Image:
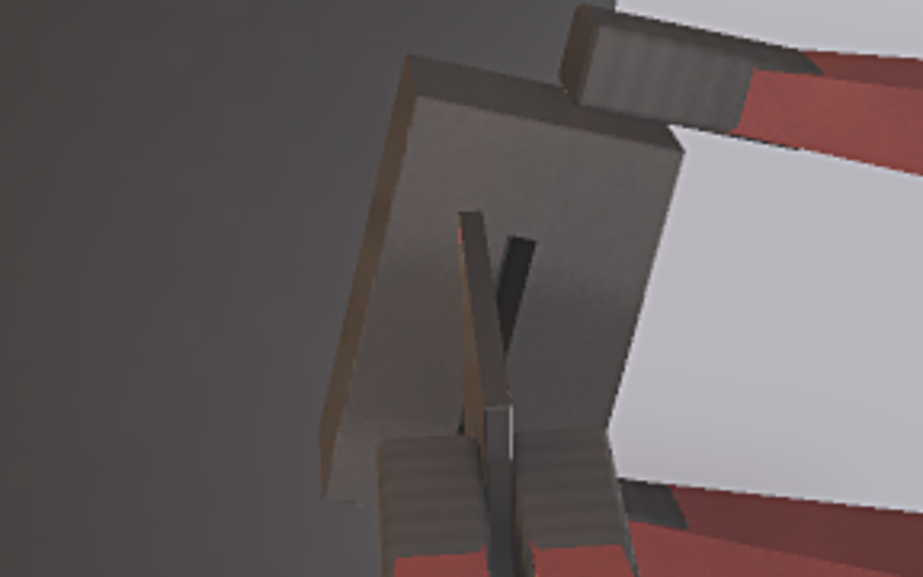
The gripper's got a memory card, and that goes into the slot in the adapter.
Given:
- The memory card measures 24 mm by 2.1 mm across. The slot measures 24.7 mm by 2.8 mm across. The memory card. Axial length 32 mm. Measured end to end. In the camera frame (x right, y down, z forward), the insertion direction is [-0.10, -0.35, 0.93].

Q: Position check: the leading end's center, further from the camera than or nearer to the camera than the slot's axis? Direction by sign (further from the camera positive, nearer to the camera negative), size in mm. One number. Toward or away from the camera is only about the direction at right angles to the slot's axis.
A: -4.8
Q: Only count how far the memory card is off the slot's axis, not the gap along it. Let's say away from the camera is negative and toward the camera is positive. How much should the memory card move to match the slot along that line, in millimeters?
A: -4.8 mm
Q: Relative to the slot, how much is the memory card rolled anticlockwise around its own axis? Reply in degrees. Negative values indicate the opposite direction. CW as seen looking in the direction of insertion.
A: 15.5
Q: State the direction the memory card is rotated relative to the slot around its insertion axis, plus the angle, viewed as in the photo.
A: counterclockwise, 15.5°
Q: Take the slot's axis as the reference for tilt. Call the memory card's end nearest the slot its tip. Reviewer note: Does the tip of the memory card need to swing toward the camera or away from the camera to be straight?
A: The tip needs to swing 8.6° away from the camera.
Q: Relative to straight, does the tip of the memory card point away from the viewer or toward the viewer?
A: toward
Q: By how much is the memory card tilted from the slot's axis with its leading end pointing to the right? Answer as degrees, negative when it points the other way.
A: 3.5
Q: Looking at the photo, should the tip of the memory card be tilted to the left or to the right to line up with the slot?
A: To the left.
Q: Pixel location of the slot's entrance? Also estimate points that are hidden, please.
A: (490, 360)
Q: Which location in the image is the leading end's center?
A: (473, 327)
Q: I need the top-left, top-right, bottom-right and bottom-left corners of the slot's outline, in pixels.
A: (507, 234), (537, 240), (474, 481), (445, 476)
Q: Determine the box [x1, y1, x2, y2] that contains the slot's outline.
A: [445, 234, 537, 481]
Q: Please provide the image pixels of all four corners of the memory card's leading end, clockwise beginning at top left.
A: (458, 210), (482, 209), (487, 437), (465, 438)
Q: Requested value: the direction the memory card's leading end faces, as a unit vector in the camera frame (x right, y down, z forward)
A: [-0.07, -0.50, 0.86]
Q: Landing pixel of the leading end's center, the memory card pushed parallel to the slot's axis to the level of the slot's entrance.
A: (470, 315)
